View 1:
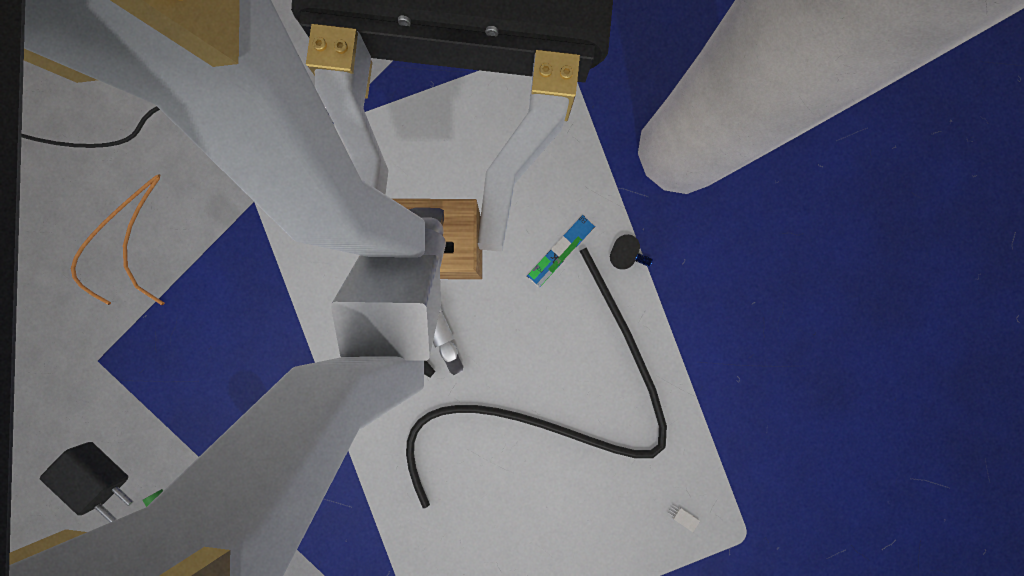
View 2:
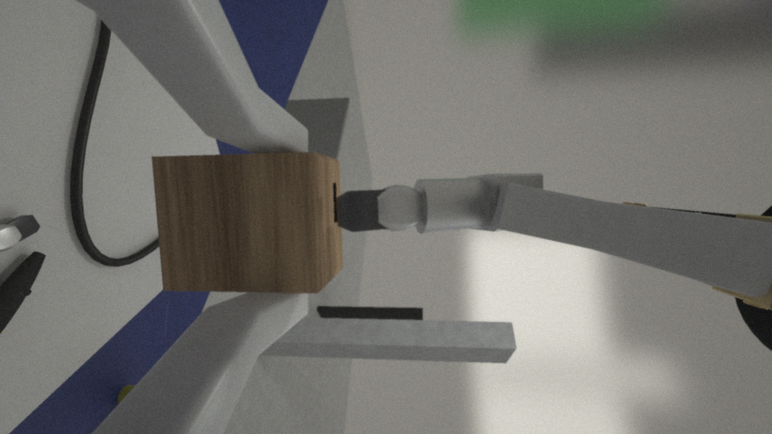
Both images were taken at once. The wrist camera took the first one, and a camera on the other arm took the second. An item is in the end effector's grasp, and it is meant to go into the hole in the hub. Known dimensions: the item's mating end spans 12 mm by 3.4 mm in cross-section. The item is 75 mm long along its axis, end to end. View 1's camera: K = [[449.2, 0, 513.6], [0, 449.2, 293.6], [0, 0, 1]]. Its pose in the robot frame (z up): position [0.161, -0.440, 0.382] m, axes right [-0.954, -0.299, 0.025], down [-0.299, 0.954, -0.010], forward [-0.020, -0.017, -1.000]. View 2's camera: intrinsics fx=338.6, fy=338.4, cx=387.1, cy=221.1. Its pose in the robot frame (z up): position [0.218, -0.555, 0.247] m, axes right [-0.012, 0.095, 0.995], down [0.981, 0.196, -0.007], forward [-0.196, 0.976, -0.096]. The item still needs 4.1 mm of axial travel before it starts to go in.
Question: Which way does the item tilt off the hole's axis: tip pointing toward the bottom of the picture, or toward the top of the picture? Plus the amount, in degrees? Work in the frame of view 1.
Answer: Up, 31°

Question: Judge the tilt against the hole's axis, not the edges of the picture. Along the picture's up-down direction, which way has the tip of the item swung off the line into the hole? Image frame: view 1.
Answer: Upward

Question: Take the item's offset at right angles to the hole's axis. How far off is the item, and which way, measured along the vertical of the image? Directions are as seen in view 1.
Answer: 12.5 mm toward the top

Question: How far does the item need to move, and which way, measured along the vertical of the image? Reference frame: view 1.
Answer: 12.5 mm toward the bottom

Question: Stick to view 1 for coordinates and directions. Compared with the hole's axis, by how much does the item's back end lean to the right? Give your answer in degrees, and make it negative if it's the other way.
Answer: 1

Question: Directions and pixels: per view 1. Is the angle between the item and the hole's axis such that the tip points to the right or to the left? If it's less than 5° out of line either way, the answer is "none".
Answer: none

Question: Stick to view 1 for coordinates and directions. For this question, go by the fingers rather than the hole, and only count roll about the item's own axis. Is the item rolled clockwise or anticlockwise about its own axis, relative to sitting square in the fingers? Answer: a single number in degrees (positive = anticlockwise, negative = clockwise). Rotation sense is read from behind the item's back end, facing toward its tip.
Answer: -1

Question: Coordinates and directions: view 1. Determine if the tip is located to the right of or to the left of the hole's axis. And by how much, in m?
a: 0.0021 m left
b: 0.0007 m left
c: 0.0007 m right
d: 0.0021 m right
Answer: a
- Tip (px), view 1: [428, 210]
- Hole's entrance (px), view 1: [435, 247]
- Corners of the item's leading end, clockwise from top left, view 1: [415, 207], [439, 208], [440, 214], [416, 213]
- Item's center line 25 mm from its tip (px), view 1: [417, 238]
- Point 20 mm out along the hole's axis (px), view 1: [426, 239]
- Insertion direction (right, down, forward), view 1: [-0.02, 0.02, 1.00]
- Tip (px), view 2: [338, 212]
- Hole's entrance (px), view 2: [335, 202]
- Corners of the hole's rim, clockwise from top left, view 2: [332, 182], [336, 182], [337, 221], [334, 223]
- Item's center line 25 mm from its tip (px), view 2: [413, 207]
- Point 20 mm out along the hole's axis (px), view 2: [396, 202]
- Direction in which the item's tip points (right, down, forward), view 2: [-0.90, 0.08, -0.42]
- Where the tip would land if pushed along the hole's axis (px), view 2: [324, 212]
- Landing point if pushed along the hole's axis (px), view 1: [430, 213]

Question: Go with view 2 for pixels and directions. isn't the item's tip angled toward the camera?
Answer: yes

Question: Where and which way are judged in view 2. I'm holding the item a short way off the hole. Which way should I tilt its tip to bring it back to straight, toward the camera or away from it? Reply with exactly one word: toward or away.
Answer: away
